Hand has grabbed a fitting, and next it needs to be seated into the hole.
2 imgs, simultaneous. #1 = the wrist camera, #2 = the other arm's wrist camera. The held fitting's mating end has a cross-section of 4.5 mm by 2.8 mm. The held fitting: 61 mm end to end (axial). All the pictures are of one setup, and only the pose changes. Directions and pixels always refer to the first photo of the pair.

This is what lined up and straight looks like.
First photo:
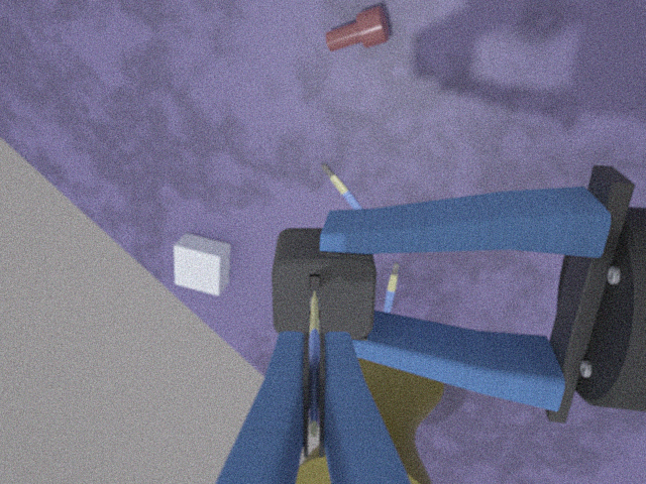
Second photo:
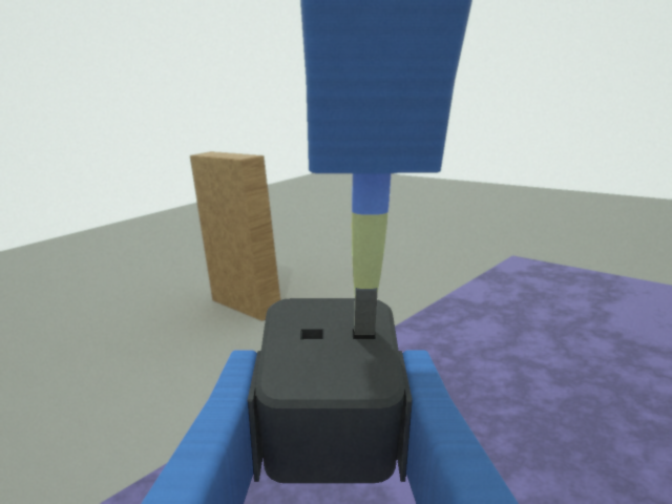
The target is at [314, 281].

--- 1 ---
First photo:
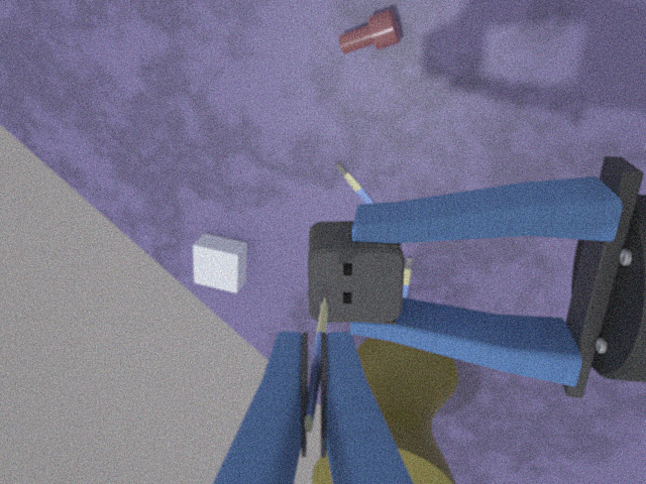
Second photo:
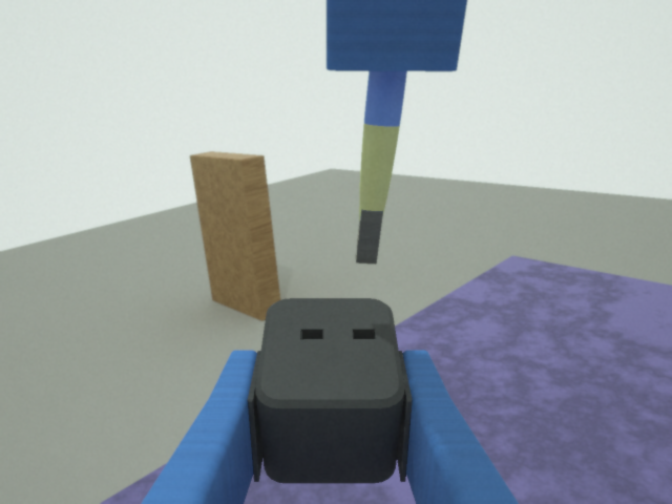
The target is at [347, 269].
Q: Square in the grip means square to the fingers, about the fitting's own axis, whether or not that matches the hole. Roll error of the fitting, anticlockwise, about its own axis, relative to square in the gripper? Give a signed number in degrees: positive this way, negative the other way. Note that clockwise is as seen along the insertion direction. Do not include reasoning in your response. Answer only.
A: 0
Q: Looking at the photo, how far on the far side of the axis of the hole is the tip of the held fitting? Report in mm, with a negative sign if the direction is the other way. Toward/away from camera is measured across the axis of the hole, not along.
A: -0.8
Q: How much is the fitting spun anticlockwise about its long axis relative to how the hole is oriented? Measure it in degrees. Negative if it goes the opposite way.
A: -1
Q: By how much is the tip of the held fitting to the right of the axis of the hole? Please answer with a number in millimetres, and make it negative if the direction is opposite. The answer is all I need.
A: -7.3
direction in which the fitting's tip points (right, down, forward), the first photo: [0.08, -0.36, 0.93]

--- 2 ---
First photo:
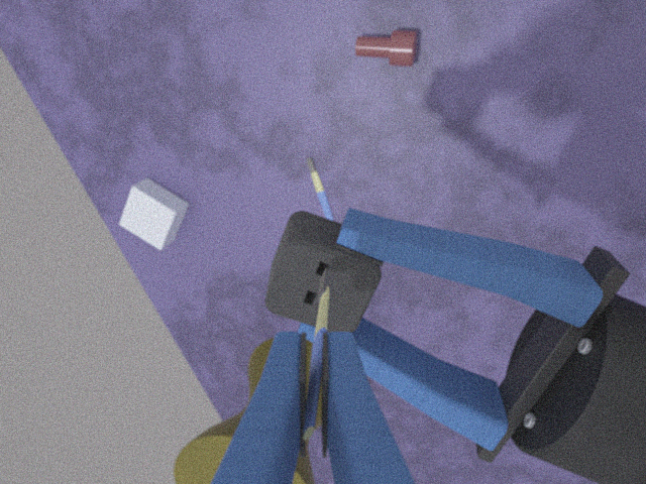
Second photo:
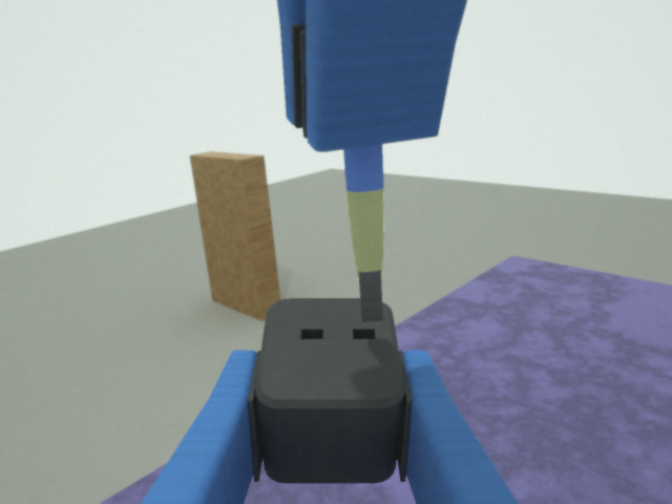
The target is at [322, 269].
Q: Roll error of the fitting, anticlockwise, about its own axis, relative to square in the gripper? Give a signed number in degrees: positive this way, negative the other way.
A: -20
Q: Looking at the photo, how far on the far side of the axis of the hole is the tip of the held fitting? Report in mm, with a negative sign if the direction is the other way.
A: -1.0
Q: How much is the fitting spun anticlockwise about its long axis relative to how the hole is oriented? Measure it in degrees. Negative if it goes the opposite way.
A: -1
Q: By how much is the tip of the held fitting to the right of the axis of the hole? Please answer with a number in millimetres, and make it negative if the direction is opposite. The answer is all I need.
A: 1.5
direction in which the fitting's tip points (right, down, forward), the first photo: [0.08, -0.48, 0.87]

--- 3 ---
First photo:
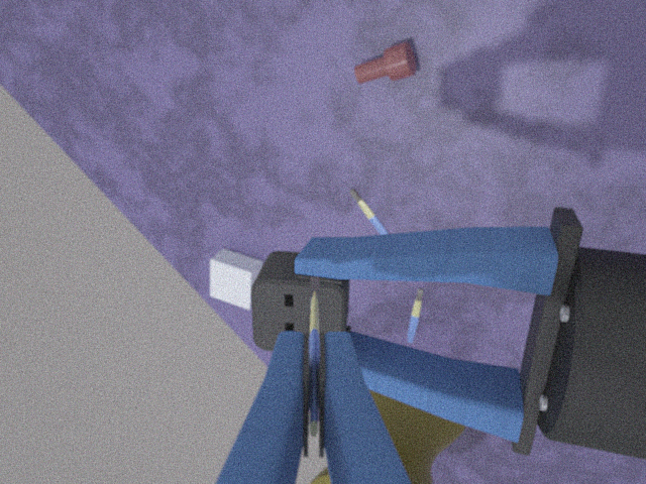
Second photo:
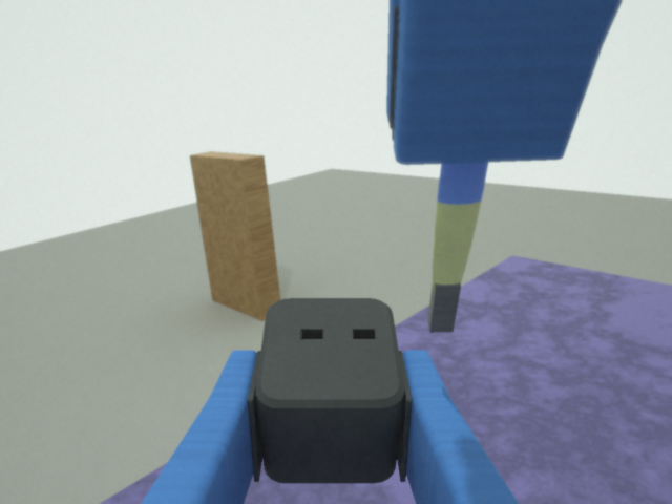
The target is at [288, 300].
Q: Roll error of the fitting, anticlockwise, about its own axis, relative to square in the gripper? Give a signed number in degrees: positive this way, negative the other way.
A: 0
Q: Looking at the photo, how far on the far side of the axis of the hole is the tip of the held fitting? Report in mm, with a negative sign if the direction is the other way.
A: -16.0
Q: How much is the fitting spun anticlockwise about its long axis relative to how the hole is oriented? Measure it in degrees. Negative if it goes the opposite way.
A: 0
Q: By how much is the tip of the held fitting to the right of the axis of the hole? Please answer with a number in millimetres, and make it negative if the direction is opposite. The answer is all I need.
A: 6.3
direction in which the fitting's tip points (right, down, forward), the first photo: [0.00, -0.42, 0.91]

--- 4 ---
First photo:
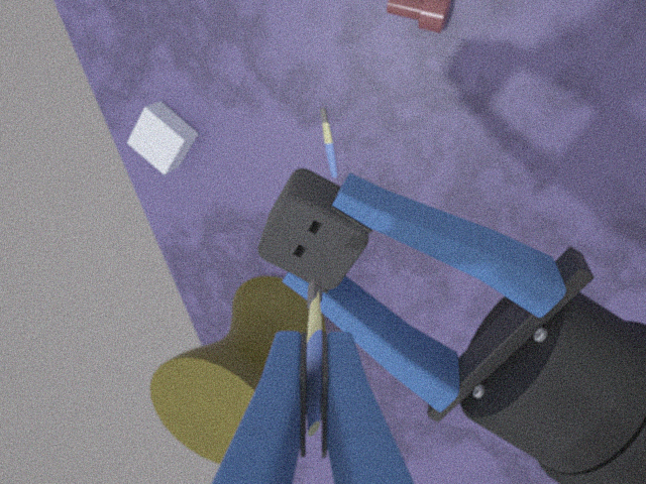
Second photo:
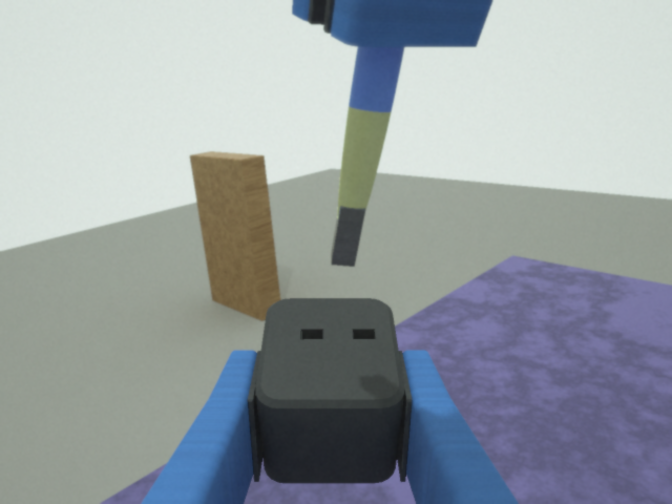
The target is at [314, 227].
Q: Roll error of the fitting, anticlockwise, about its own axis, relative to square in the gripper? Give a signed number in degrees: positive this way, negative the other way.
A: -27
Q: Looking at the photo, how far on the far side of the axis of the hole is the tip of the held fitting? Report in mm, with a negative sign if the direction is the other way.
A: 6.6
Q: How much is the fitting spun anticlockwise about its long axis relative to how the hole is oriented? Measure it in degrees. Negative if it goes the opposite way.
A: 2
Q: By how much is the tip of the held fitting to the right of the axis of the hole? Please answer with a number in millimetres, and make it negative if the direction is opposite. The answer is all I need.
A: 2.6
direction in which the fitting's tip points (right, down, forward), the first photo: [0.00, -0.42, 0.91]

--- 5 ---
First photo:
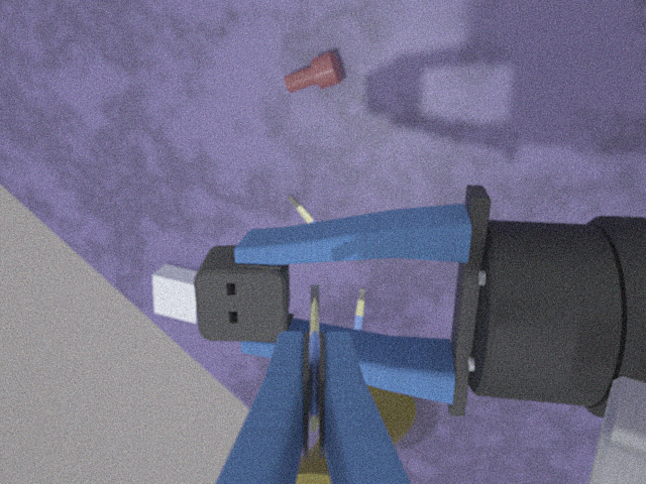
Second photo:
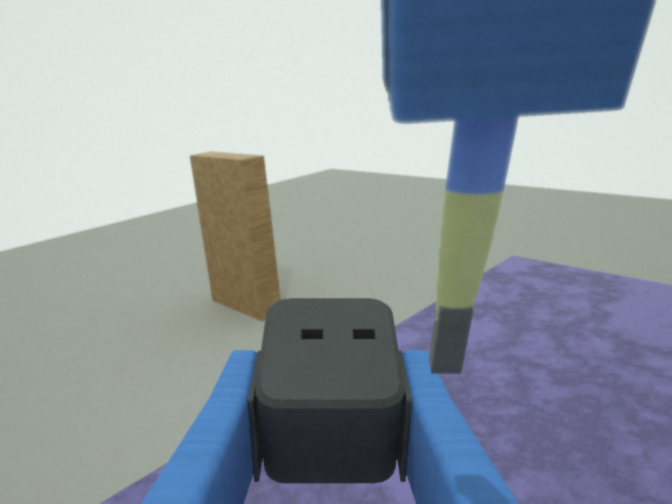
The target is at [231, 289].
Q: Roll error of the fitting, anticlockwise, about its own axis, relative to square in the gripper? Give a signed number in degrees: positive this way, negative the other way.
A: -1
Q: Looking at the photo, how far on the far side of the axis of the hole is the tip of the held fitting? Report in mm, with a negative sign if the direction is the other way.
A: -15.9
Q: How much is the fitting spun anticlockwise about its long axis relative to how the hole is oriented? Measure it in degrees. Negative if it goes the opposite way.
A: -2
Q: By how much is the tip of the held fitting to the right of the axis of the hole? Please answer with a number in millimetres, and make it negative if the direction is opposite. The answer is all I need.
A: 27.9
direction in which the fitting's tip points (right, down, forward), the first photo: [0.00, -0.36, 0.93]
